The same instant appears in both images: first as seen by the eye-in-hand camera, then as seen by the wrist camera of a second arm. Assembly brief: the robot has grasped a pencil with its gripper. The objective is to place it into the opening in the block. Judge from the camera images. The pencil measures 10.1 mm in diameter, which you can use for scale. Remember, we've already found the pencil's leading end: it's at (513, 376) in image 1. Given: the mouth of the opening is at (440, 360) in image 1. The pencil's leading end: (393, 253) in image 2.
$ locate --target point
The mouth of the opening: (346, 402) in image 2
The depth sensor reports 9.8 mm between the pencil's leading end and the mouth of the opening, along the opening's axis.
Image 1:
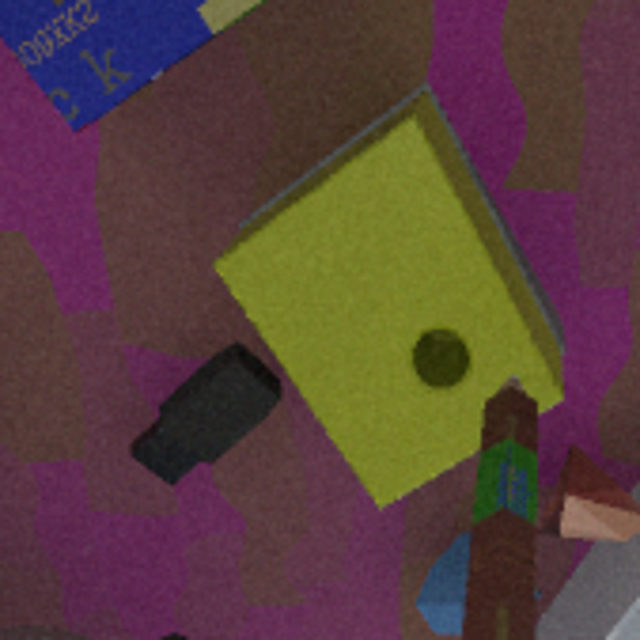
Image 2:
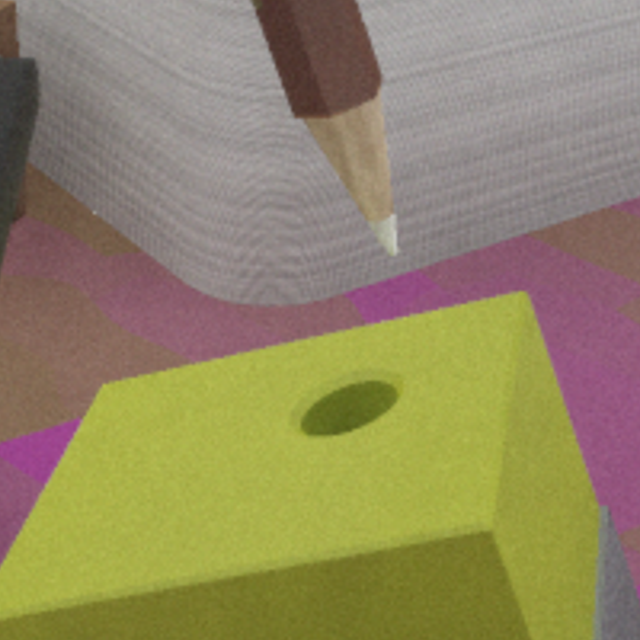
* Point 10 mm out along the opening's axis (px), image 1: (437, 378)
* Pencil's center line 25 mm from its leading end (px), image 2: (318, 39)
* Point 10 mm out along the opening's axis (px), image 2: (313, 319)
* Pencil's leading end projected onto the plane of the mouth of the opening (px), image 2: (422, 331)
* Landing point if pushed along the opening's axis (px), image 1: (513, 359)
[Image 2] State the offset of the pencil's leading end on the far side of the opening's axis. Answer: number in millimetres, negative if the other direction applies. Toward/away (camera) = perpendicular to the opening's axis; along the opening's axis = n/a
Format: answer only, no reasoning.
9
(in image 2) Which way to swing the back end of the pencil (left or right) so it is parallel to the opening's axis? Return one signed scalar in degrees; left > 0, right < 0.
1
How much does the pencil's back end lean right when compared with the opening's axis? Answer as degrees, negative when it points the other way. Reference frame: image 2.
1
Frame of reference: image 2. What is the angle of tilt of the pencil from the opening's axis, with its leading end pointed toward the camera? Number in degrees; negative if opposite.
-2
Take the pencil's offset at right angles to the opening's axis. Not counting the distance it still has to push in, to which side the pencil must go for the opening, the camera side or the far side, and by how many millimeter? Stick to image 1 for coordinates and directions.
To the far side, 2 mm.
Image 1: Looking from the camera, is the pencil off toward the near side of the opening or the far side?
Near side
